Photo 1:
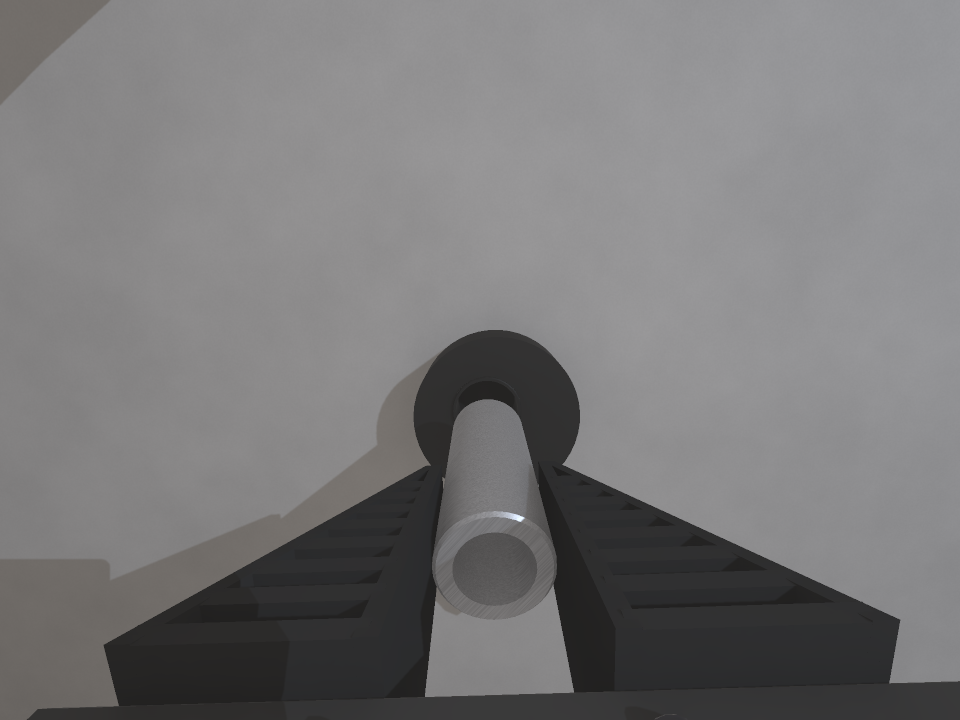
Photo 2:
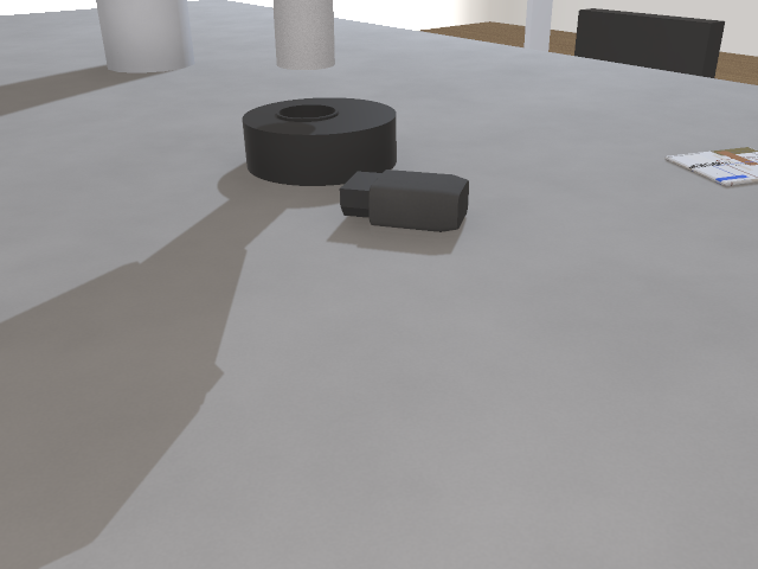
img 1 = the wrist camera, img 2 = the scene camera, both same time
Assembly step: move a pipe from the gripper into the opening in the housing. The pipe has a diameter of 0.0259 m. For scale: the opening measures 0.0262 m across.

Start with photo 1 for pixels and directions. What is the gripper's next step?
Move the pipe 0.12 cm towards the camera. Then slide it straight in.
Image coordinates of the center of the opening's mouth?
(486, 411)
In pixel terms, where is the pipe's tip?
(487, 432)
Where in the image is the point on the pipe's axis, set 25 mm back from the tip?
(489, 464)
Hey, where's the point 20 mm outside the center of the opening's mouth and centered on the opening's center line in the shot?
(487, 428)
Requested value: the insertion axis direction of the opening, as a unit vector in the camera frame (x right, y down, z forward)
[0.00, -0.20, 0.98]
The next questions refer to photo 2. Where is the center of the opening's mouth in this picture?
(307, 111)
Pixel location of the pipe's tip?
(305, 64)
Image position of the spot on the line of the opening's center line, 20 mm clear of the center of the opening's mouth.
(304, 66)
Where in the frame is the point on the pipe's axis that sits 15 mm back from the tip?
(304, 29)
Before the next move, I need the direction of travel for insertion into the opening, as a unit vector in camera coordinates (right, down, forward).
[0.02, 0.89, 0.45]
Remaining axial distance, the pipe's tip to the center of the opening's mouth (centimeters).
2.11 cm
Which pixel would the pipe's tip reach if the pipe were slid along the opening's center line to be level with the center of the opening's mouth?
(308, 111)
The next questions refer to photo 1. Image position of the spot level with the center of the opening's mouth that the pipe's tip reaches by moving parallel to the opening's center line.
(487, 413)
